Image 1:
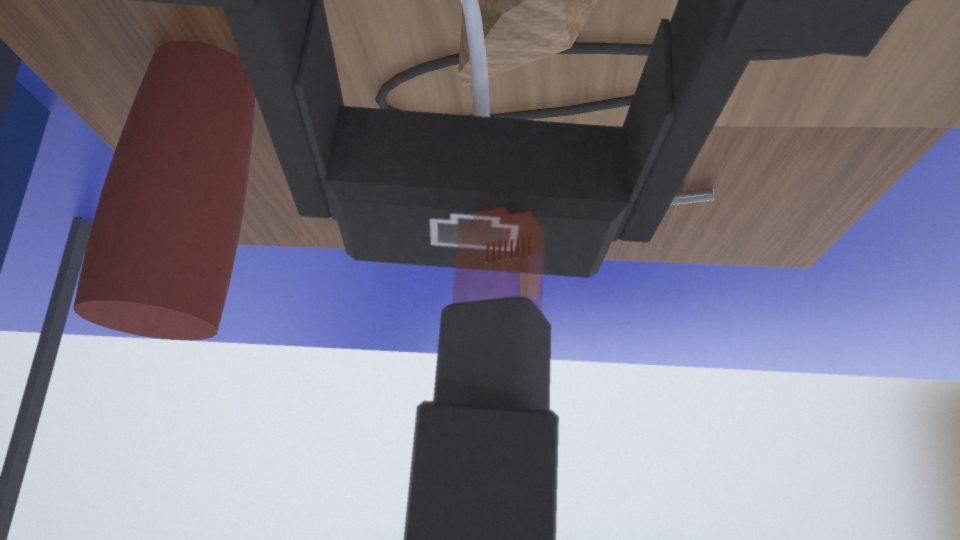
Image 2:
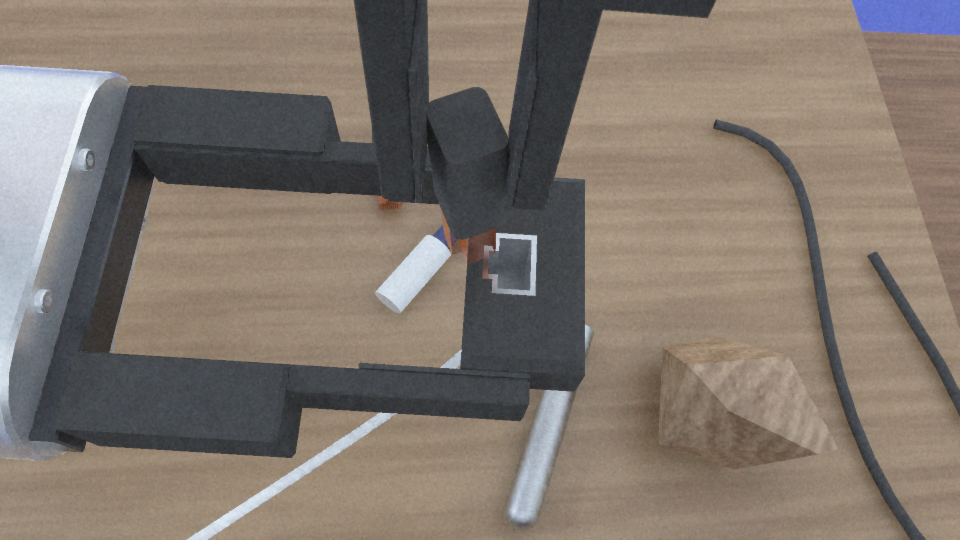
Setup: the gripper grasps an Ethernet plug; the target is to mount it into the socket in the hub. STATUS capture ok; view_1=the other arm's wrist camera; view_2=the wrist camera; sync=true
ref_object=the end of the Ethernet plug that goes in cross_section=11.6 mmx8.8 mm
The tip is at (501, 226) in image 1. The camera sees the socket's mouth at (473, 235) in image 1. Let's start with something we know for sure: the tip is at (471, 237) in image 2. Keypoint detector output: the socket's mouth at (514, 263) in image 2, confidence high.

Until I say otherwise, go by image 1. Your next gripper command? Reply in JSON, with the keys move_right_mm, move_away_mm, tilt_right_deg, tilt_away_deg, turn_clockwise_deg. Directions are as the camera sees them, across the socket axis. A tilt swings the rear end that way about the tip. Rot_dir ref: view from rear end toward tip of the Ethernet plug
{"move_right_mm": -4.4, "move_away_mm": 9.8, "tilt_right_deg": 0, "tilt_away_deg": 3, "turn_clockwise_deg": 24}
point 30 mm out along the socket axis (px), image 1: (460, 410)
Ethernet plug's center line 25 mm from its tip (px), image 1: (493, 381)
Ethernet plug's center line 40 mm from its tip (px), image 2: (467, 135)
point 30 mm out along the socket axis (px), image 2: (527, 199)
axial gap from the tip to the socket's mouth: 3.2 mm
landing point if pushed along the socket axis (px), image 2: (471, 243)
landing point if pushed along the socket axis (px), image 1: (502, 208)

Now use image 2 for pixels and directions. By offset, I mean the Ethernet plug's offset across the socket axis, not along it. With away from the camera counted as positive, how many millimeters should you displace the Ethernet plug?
-3.5 mm

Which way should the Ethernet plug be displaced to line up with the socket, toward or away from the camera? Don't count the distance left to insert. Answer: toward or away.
toward
